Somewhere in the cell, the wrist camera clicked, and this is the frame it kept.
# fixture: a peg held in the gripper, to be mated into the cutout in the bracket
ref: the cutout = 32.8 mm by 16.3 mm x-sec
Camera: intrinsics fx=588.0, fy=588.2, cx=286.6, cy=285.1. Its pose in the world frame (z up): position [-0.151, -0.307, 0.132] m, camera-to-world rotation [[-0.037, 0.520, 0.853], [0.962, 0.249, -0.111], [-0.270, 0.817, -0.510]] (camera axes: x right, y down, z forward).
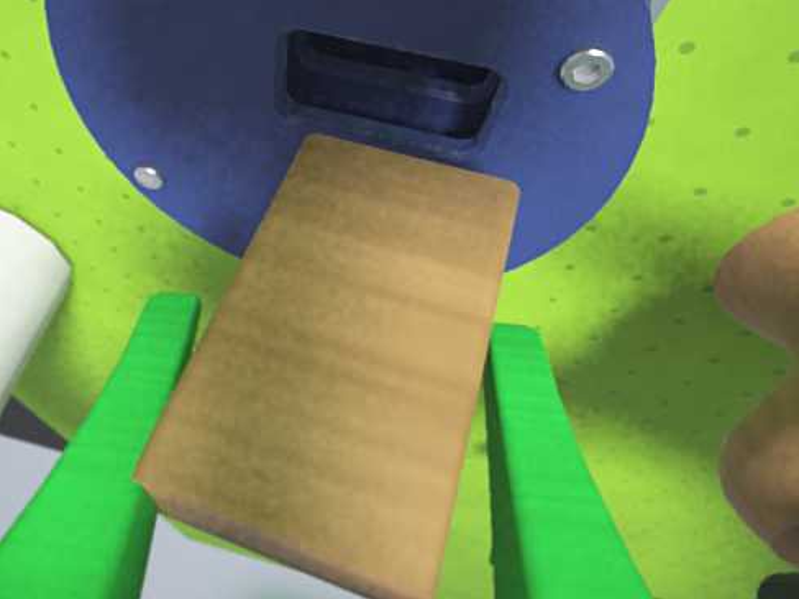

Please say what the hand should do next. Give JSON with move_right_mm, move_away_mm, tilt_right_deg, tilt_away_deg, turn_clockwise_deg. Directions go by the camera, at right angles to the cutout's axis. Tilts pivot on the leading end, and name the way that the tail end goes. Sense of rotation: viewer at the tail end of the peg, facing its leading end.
{"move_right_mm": -6.4, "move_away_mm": -5.4, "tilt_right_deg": 5, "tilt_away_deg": 2, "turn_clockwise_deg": 3}
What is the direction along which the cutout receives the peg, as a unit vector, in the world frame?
[0.00, 0.00, -1.00]
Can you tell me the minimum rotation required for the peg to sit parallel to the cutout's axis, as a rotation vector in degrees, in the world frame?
[-5, 2, 0]
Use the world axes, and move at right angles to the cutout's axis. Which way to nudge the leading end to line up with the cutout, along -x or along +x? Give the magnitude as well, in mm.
-x, 5.4 mm
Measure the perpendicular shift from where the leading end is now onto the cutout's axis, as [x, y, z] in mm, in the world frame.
[-5.4, -6.4, 0.0]
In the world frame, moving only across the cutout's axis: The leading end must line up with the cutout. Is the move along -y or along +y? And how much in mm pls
-y, 6.4 mm
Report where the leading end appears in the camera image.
(402, 193)
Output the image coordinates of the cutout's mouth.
(382, 98)
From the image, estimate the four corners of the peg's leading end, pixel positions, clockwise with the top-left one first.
(304, 130), (525, 184), (493, 252), (302, 200)
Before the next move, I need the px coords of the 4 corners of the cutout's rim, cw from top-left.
(281, 29), (508, 77), (472, 159), (279, 115)
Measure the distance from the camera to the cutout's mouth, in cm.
9.6 cm
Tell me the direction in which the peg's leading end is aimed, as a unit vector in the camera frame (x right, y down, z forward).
[0.35, -0.78, 0.52]
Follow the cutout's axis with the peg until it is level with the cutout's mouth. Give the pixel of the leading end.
(415, 133)
